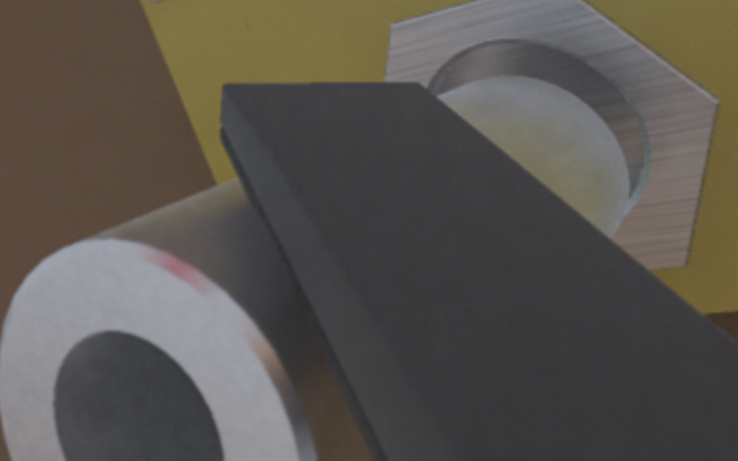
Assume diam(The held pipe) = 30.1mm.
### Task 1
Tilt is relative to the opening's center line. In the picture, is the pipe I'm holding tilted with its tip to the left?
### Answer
No
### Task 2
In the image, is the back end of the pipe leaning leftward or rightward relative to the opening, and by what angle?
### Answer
Leftward, 7°
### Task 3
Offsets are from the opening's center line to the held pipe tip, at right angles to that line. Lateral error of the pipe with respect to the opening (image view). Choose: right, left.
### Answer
Right
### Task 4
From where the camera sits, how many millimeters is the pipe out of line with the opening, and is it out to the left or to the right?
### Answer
1.3 mm, to the right
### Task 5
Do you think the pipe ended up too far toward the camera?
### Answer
Yes
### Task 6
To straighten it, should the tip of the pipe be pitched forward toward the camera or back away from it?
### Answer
The tip should be pitched forward toward the camera.
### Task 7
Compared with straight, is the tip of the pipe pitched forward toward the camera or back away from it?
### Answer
The tip is pitched back away from the camera.
